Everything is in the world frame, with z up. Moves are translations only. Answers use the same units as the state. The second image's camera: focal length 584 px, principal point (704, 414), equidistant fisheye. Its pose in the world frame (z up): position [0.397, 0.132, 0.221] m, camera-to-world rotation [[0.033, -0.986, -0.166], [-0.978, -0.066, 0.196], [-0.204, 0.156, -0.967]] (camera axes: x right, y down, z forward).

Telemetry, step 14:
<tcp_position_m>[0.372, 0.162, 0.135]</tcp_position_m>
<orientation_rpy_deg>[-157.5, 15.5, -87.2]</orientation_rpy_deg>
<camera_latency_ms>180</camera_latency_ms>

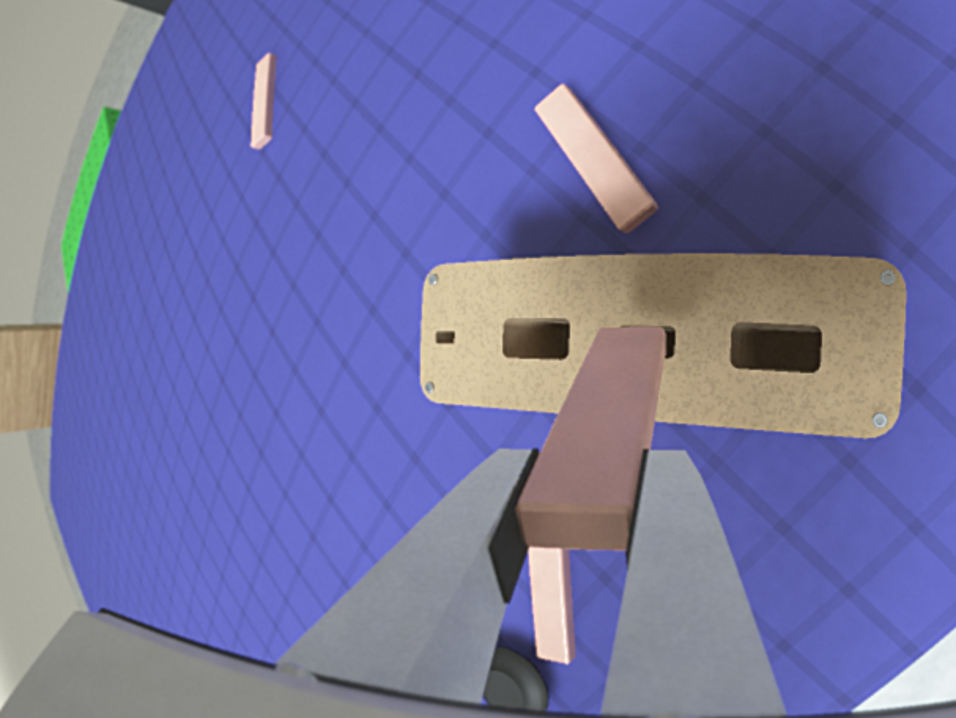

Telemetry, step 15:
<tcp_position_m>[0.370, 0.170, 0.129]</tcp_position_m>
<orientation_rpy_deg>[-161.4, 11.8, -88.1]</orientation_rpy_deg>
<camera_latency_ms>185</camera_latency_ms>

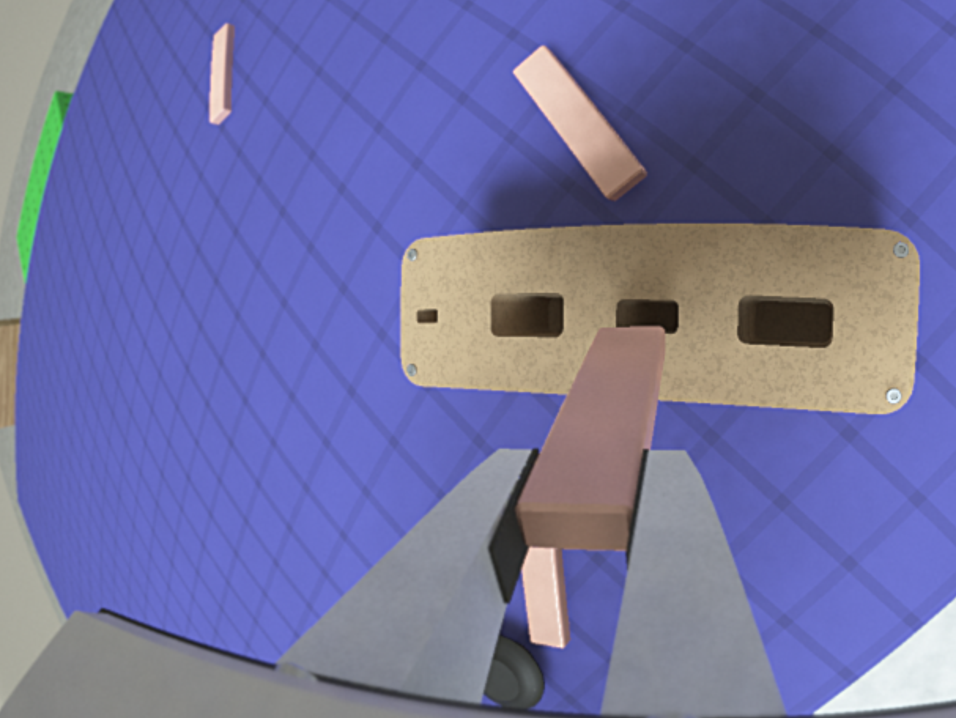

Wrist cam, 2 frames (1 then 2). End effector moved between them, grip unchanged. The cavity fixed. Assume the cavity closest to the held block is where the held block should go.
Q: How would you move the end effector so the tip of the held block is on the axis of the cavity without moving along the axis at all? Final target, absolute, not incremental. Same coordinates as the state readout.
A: [0.377, 0.170, 0.129]
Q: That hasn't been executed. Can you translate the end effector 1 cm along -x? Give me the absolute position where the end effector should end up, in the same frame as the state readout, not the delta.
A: [0.360, 0.170, 0.129]
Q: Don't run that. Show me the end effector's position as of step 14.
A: [0.372, 0.162, 0.135]
